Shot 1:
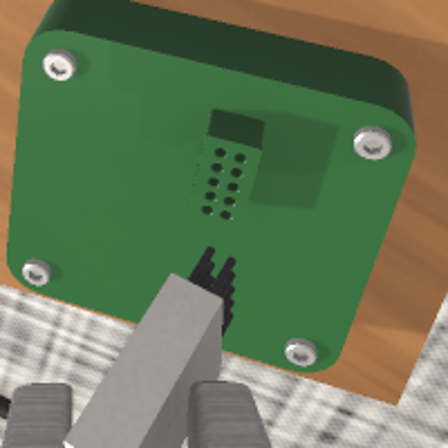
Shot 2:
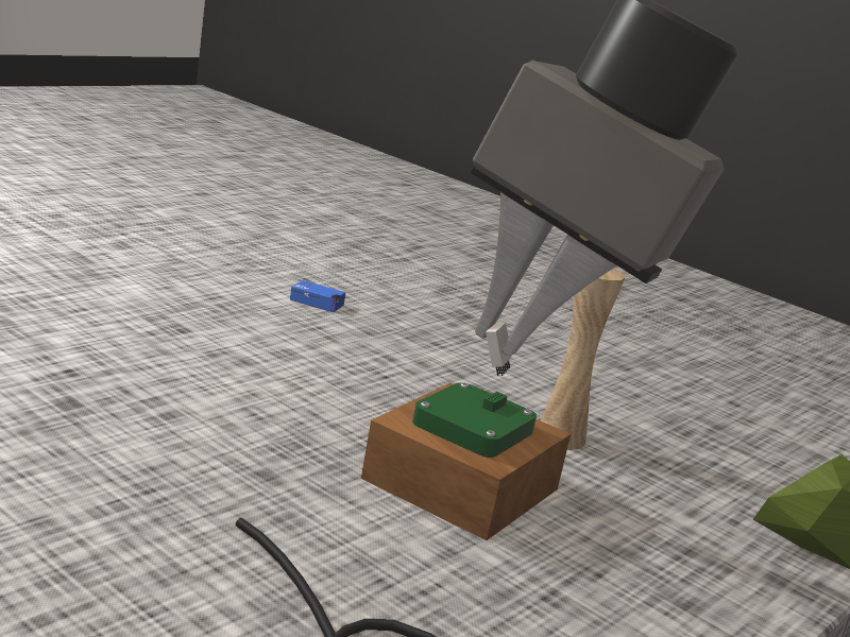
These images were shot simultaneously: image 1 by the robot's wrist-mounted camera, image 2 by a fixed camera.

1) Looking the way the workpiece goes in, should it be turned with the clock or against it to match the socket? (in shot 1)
With it

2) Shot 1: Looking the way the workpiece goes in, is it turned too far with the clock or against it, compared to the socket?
Against it

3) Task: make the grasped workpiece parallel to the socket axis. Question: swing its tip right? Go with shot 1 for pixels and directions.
no

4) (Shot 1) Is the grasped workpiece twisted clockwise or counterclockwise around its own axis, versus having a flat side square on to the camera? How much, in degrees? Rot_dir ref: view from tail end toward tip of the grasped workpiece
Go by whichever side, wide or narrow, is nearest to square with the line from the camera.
16.0° counterclockwise

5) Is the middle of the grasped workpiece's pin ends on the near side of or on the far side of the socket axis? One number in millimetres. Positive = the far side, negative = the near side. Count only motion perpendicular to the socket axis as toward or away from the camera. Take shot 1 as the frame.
-0.2

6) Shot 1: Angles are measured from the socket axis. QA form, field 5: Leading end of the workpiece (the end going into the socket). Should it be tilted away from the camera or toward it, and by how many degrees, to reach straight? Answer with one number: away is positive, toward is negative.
9.1°

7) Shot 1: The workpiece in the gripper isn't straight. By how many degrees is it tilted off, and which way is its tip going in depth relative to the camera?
9.1°, tip toward the camera

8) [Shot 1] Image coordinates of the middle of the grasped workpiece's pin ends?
(221, 282)

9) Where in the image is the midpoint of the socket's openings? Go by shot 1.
(223, 185)

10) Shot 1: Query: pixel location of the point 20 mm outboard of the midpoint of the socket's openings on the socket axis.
(203, 309)

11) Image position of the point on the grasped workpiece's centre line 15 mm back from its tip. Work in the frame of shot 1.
(155, 393)

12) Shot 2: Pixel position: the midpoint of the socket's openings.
(495, 397)

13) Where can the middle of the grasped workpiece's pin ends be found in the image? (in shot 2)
(503, 371)

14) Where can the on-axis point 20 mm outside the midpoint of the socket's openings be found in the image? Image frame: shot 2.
(502, 364)

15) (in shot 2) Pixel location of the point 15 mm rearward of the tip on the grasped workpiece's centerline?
(499, 346)

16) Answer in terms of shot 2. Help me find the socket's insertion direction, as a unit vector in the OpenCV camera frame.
[-0.17, 0.92, 0.35]

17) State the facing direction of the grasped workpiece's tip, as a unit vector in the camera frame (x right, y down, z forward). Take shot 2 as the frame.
[0.19, 0.93, 0.32]

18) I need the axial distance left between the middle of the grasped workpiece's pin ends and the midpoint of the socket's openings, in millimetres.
15.9

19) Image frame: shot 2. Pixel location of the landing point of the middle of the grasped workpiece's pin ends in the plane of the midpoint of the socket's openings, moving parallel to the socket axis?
(498, 397)

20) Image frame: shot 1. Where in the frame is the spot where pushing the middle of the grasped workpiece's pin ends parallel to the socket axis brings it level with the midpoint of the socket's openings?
(235, 186)
